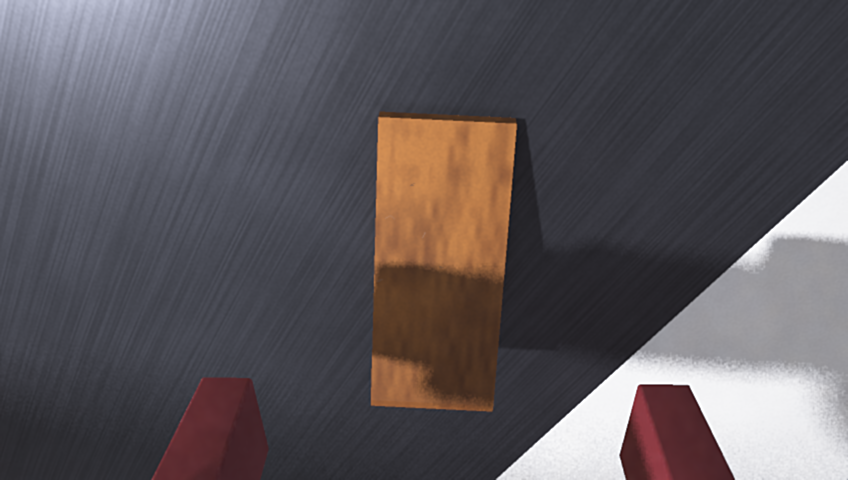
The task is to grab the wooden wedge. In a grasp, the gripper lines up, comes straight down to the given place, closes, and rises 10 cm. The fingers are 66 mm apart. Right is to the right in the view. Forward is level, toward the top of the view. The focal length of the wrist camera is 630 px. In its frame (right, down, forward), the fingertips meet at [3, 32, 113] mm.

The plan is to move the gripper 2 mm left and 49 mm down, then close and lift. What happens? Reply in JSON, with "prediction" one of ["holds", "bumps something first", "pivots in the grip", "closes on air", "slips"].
{"prediction": "holds"}
